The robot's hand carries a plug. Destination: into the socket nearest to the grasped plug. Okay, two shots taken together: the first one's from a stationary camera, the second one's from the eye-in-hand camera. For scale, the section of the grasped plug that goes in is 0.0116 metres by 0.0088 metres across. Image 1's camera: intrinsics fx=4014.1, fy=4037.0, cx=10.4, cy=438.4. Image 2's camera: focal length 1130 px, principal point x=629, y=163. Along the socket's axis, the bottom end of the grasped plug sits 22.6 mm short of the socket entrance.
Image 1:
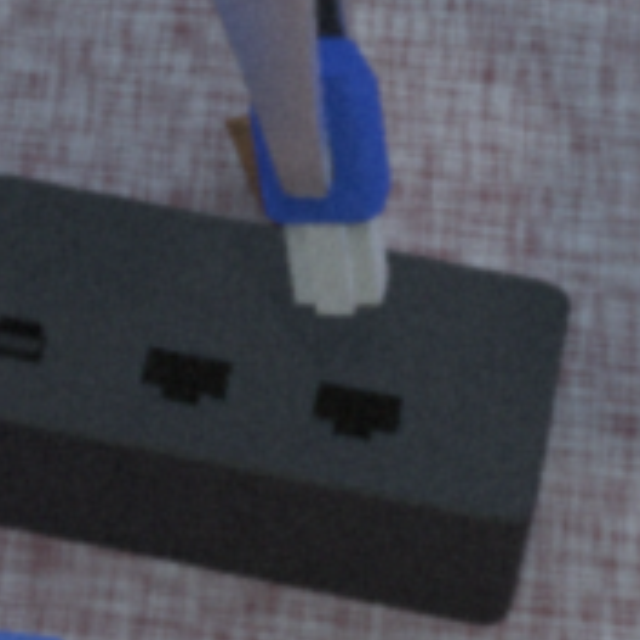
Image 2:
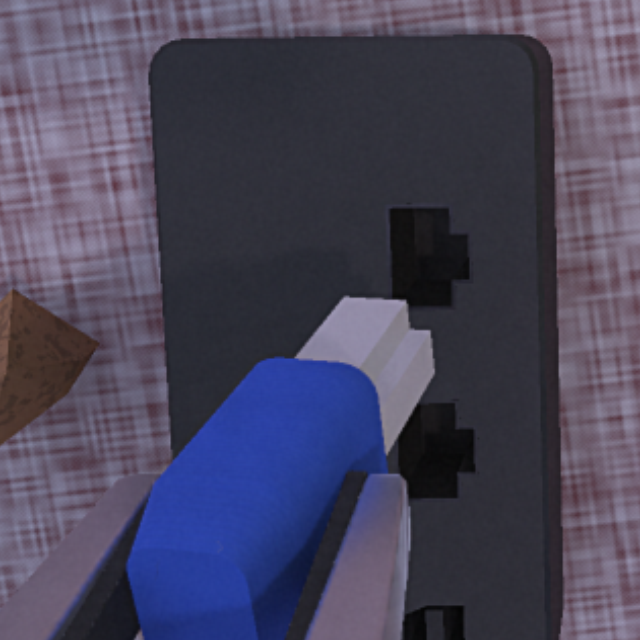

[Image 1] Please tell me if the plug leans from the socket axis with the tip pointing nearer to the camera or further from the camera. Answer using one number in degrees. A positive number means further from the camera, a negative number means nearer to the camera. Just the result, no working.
-10
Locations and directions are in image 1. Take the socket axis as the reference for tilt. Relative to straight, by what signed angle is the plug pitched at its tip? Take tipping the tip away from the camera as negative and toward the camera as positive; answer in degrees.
+10°
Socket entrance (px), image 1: x=357, y=407
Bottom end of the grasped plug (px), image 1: x=342, y=291
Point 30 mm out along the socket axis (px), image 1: x=384, y=260
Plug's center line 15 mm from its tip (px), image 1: x=329, y=200
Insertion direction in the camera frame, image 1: [-0.06, 0.65, 0.75]
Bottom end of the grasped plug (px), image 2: x=382, y=347
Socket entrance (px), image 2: x=420, y=257
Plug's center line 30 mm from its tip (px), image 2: x=245, y=546
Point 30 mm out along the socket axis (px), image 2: x=362, y=318
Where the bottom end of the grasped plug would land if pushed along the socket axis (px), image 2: x=422, y=296
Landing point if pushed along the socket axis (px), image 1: x=323, y=401
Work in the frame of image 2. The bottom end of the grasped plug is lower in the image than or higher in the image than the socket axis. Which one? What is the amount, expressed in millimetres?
Lower, 4.9 mm
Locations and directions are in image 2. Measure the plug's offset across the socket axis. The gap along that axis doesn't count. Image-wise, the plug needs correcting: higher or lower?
Higher
